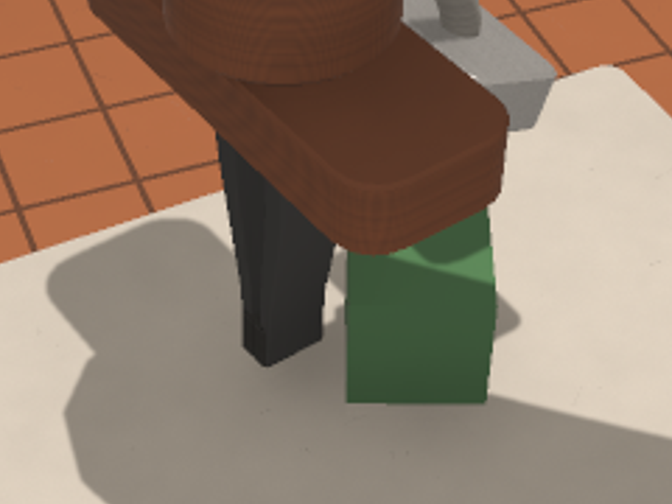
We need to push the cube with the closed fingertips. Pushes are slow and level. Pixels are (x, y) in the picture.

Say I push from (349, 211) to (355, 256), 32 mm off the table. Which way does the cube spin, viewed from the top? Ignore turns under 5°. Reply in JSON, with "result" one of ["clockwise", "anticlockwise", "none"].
{"result": "anticlockwise"}
